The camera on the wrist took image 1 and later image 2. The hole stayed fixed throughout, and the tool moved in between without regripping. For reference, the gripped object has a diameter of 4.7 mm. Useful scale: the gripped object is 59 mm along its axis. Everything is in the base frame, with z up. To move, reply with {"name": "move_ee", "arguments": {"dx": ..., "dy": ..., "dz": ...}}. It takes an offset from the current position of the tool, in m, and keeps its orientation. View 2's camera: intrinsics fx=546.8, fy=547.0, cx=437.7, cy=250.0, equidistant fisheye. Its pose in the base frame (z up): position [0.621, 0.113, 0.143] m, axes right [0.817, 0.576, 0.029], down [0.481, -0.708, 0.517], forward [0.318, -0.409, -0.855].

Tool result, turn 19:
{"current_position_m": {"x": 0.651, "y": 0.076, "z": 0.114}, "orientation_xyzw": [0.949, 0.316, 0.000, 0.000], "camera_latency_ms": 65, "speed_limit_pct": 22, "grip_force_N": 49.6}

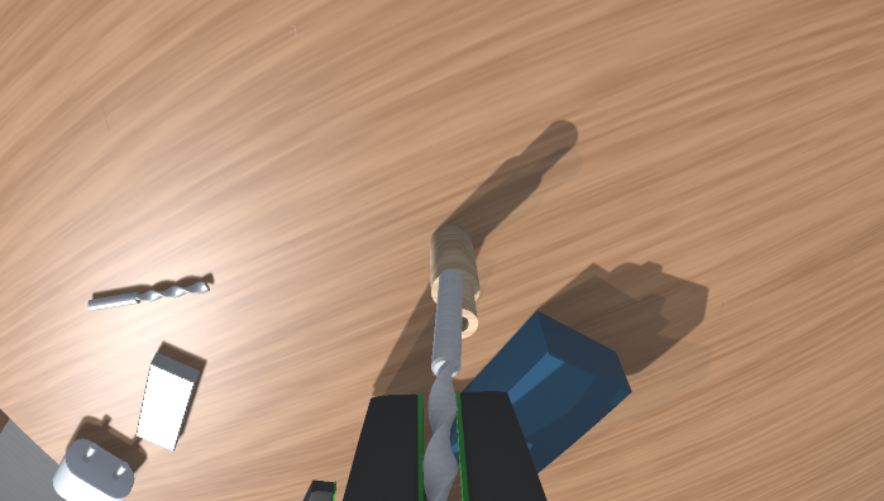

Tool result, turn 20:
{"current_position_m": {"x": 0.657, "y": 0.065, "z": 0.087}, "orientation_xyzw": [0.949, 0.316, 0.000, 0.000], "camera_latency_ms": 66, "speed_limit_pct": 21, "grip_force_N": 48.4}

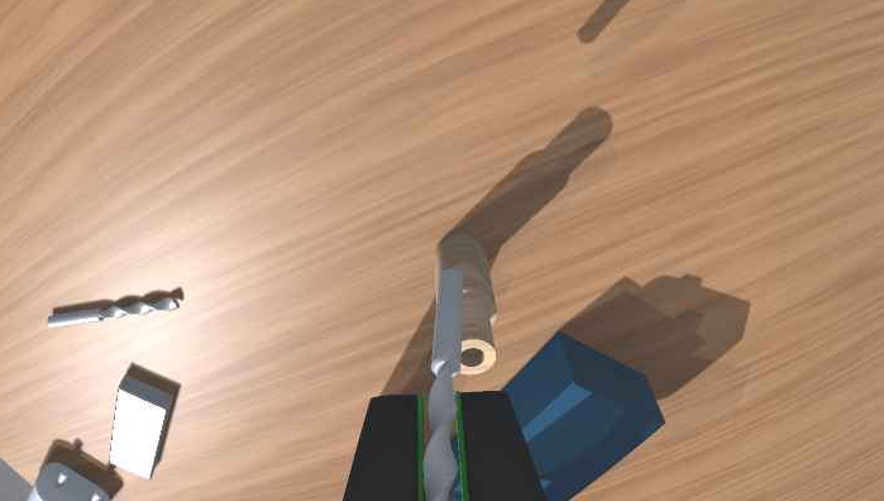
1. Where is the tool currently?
{"x": 0.657, "y": 0.065, "z": 0.087}

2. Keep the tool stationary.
{"name": "move_ee", "arguments": {"dx": 0.000, "dy": 0.000, "dz": 0.000}}

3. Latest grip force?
48.4 N

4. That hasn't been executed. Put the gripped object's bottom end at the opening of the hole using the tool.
{"name": "move_ee", "arguments": {"dx": 0.017, "dy": -0.015, "dz": -0.001}}
